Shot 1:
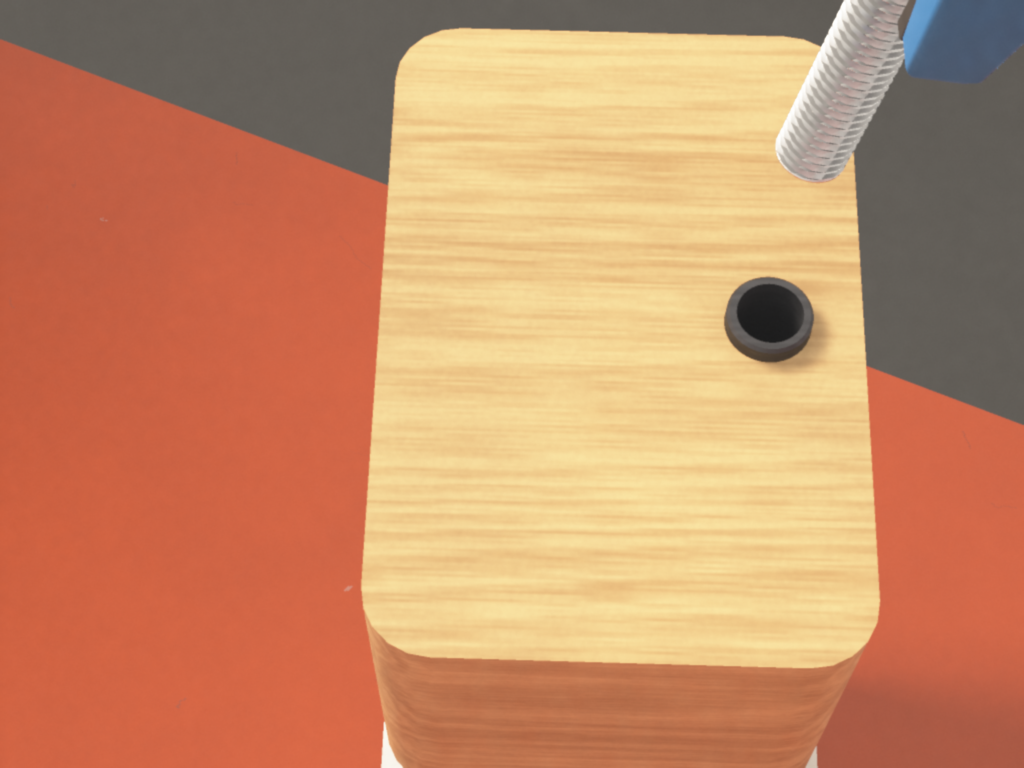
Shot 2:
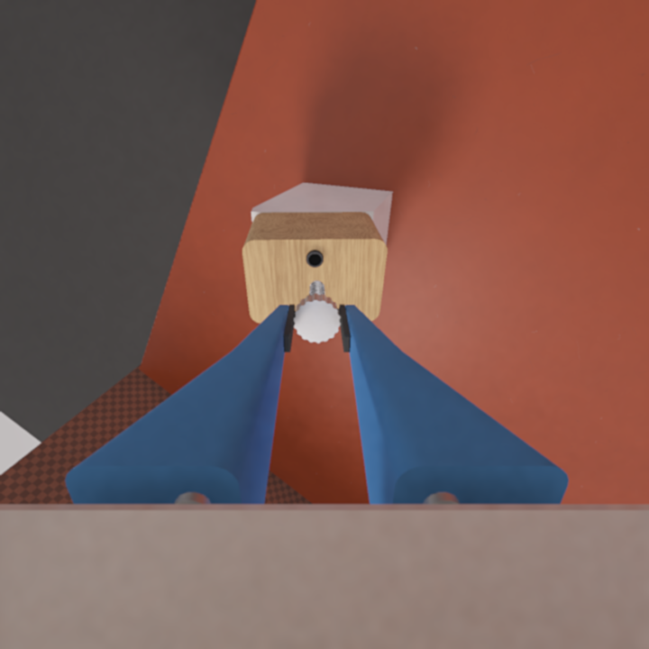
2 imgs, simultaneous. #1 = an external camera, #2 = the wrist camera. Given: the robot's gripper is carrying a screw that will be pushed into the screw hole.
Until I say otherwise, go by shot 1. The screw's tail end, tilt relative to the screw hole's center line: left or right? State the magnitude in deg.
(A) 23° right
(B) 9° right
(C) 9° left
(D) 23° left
B
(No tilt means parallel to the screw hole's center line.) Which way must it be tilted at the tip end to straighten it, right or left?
right
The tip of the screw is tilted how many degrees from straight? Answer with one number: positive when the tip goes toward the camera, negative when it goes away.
+4°
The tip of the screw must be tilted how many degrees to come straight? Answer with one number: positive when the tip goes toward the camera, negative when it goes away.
-4°
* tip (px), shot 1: [809, 154]
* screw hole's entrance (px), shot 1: [770, 313]
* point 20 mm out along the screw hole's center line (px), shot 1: [791, 227]
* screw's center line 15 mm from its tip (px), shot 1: [855, 67]
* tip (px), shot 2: [317, 287]
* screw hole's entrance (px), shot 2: [314, 259]
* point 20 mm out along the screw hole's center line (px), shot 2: [316, 274]
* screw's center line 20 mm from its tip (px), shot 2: [317, 301]
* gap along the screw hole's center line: 0.0348 m
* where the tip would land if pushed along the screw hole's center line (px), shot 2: [314, 259]
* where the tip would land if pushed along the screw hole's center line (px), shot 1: [770, 313]
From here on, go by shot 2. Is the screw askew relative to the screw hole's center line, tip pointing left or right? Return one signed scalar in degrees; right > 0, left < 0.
1
